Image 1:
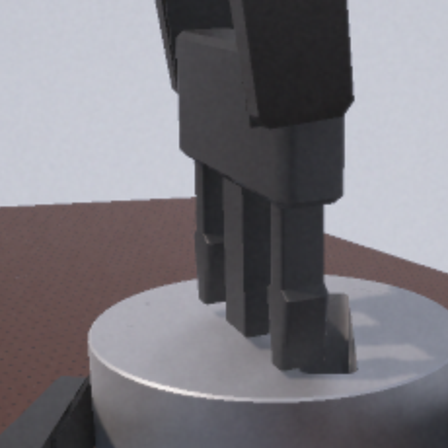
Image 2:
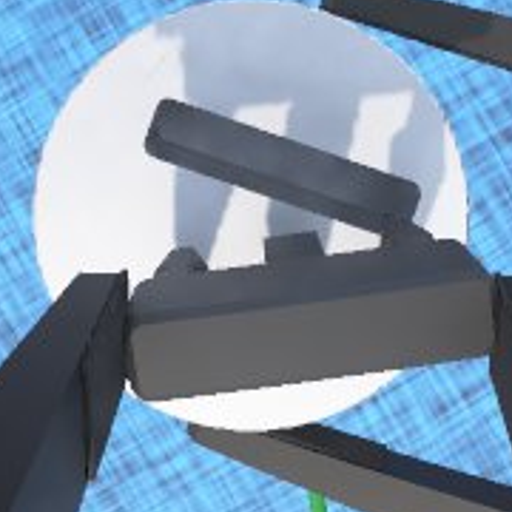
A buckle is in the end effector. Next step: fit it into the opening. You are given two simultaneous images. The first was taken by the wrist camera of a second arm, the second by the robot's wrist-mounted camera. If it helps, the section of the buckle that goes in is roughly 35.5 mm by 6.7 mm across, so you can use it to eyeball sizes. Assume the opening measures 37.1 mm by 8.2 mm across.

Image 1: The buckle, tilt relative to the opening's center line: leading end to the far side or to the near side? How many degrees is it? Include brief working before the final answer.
Leading end at [256, 327]
20 mm back along its center line: [254, 197]
If it were straight, that would be at [254, 196]
The difference has a component of 1.3 px to the near side
At about 1.47 px/mm, that's 1.3 / 1.47 = 0.9 mm
Its back end leans asin(0.9 / 20) = 3° that way, so its leading end points to the far side
=> 3° to the far side

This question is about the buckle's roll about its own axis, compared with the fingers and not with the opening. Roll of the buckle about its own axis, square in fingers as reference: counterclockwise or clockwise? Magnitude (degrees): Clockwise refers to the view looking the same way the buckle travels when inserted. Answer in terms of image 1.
8° counterclockwise

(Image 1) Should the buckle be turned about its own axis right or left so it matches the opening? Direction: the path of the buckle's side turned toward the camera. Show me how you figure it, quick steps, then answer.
Across its leading end, its midline runs from [235, 331] to [276, 324]
Matched to the opening, that would run from [233, 327] to [278, 327]
So it's rolled about 26° right
=> left

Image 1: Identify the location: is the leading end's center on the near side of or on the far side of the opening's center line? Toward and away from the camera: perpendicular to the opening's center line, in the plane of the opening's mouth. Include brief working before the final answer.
Leading end at [256, 327], opening at [326, 328]
Gap along the axis ≈ 1.9 mm
Pushed straight in, it lands at [256, 339]
Its miss has a component of 10.6 px to the near side
Scale that way ≈ 2.22 px/mm
Offset = 10.6 / 2.22 = 4.8 mm
=> near side

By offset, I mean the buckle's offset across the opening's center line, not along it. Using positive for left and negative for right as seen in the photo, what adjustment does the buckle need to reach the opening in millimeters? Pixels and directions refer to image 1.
-10.6 mm

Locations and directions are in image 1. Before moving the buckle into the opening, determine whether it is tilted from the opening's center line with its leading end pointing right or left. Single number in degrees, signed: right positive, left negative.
0
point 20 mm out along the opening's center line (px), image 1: [327, 201]
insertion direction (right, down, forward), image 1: [0.01, 0.97, 0.26]
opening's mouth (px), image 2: [282, 169]
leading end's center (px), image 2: [292, 258]
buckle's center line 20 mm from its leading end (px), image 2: [301, 291]
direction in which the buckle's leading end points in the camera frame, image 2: [-0.03, -0.12, 0.99]
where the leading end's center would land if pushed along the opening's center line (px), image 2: [291, 255]

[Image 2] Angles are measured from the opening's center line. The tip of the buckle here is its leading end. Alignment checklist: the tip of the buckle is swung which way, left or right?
left

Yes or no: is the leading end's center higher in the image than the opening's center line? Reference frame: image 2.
no

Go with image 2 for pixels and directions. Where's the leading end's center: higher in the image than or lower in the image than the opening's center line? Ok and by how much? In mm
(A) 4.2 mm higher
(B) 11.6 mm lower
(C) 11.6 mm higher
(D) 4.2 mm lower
B
